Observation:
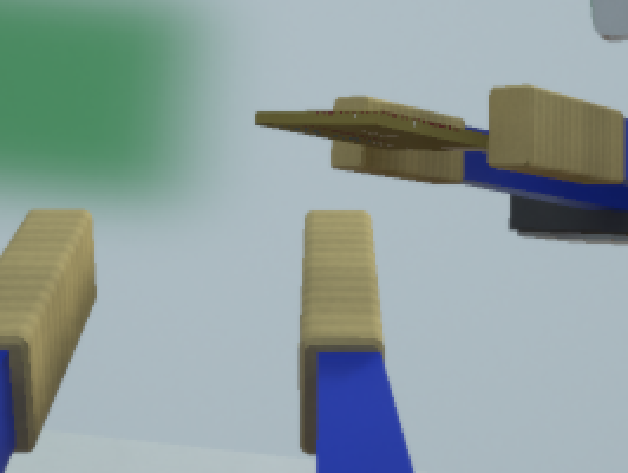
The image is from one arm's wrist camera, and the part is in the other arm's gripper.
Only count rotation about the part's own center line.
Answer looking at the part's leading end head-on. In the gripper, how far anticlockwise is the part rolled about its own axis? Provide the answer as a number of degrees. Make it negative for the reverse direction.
-2

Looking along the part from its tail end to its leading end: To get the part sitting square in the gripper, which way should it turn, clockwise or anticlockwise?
Clockwise
